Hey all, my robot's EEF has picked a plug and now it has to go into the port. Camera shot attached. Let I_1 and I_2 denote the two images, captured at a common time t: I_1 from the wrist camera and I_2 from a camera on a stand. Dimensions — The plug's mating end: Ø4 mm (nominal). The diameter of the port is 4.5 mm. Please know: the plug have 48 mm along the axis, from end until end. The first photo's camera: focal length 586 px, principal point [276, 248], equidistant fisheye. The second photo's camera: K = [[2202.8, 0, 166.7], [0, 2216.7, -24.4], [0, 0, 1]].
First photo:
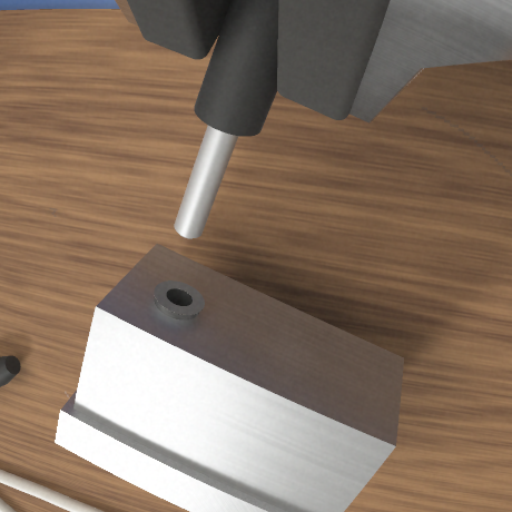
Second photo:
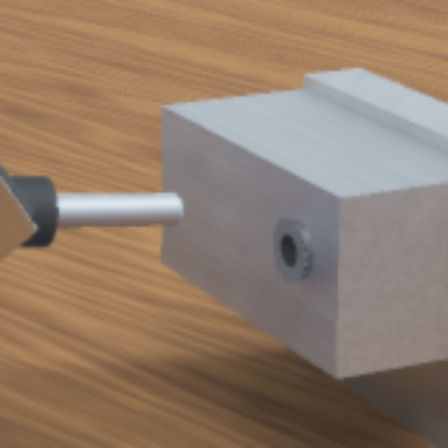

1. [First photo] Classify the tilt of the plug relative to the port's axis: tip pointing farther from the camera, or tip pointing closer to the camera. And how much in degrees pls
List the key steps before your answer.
If it were straight, the plug would be seen about 60° from end-on
It's seen about 54° from end-on
Its back end leans 60 - 54 = 6° closer to the camera, so its tip points farther from the camera
So: farther, 6°
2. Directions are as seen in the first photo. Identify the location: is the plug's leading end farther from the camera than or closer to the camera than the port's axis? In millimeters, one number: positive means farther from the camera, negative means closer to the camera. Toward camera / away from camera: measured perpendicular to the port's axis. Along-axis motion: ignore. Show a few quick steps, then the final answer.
The first photo: tip at [187, 232], port at [179, 297]
The second photo: tip at [178, 209], port at [289, 250]
Let g be the gap along the axis, d the offset away from the first photo's camera, and s the offset to the right in the first photo
s ≈ -2.1 mm
In the first photo it looks 8.7 mm out along the axis: 0.81 g + 0.59 d + 0.01 s = 8.7
In the second photo it looks -7.1 mm across the axis (down is positive): 0.99 d - 0.16 s = -7.1
Solving: g = 16.2 mm, d = -7.5 mm
So: -7.5
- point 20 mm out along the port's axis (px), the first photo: [217, 191]
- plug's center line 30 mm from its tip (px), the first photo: [262, 27]
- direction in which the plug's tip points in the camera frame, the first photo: [-0.35, 0.75, 0.56]
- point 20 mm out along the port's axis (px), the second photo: [149, 272]
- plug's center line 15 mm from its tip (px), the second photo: [67, 211]
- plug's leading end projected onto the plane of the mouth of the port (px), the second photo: [292, 193]
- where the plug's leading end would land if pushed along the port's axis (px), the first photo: [157, 320]
